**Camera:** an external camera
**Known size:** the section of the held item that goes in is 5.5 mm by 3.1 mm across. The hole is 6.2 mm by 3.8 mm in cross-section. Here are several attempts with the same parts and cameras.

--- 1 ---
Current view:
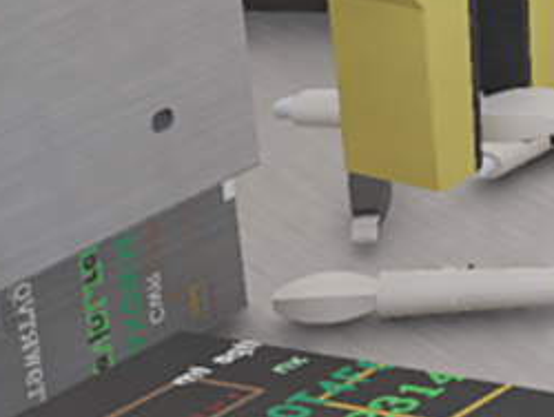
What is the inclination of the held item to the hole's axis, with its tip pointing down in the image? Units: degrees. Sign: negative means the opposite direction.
3
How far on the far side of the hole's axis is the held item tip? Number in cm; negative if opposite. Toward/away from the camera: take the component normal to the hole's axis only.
-0.4
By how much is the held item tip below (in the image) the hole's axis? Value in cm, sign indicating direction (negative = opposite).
-0.4
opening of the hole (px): x=162, y=120
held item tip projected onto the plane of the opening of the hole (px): x=152, y=95

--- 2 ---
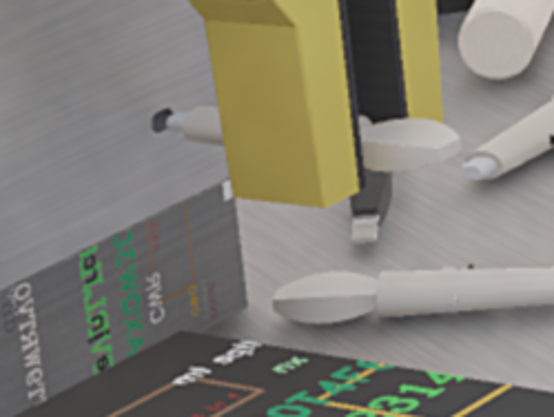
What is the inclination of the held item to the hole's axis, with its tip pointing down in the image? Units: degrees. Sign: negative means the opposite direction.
0
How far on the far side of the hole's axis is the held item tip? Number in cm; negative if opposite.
0.0
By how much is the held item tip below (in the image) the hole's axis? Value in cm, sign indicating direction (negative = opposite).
0.0
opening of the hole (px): x=162, y=120
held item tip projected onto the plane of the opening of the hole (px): x=162, y=120

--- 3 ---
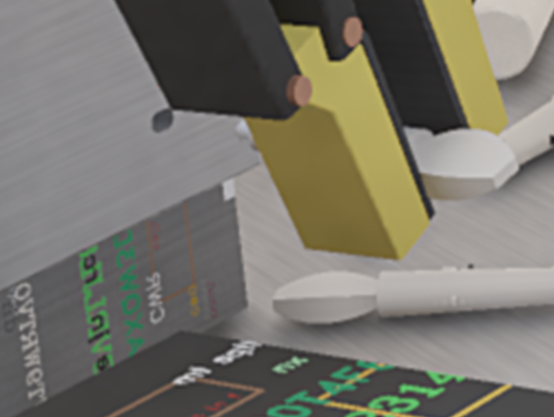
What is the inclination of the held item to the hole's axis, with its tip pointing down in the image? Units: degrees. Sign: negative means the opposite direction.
-3
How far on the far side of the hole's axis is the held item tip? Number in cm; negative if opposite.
-0.4
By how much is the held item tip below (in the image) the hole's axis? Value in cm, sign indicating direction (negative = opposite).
0.0
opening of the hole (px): x=162, y=120
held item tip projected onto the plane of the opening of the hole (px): x=148, y=118

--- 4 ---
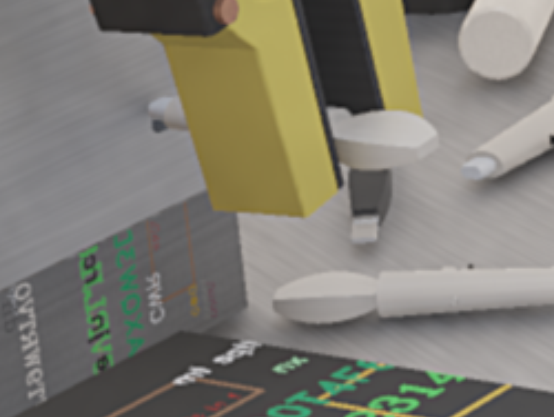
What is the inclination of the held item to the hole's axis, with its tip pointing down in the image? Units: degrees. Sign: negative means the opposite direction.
-2
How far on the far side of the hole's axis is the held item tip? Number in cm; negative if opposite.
-0.3
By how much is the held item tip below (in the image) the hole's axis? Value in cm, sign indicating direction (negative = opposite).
-0.2
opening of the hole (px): x=162, y=120
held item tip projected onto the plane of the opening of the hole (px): x=153, y=107

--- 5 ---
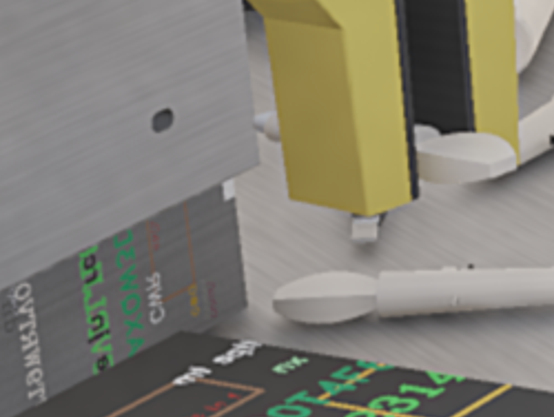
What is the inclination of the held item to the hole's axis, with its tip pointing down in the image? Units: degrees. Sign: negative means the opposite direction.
-3
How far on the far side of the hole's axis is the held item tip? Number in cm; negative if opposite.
0.5
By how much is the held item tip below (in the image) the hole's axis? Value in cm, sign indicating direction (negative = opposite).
-0.2
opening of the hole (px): x=162, y=120
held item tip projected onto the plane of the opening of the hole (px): x=180, y=113

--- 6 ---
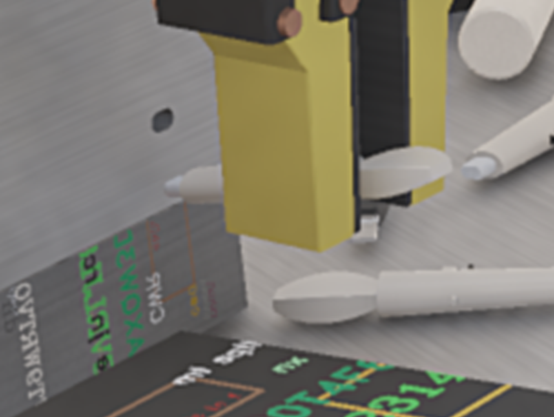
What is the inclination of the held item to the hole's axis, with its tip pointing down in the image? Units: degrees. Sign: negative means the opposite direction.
8
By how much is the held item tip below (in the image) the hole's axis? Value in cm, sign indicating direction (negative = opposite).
1.1
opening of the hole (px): x=162, y=120
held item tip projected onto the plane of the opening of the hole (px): x=159, y=185

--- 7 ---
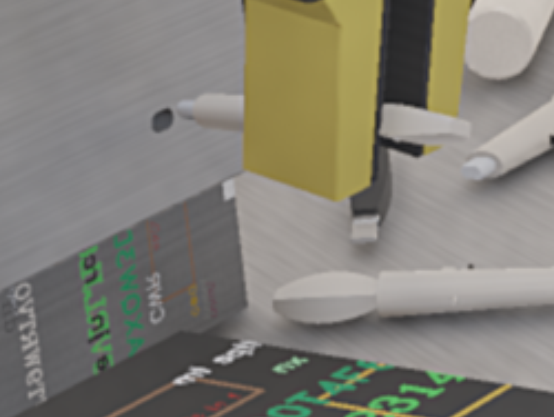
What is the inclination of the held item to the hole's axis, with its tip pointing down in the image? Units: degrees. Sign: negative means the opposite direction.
1
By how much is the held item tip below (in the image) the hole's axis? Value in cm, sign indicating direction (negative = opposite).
-0.2
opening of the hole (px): x=162, y=120
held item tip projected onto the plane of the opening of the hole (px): x=163, y=108

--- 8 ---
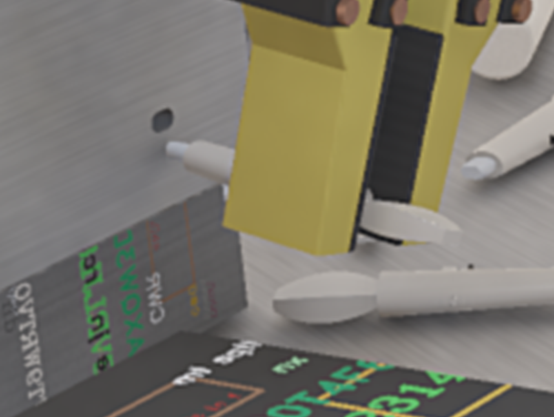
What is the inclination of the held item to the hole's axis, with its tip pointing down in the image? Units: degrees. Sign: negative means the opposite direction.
-9
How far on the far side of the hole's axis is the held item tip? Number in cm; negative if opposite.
0.3
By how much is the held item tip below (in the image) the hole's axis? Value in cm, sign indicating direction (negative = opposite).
0.5
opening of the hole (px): x=162, y=120
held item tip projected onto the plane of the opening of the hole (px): x=171, y=149
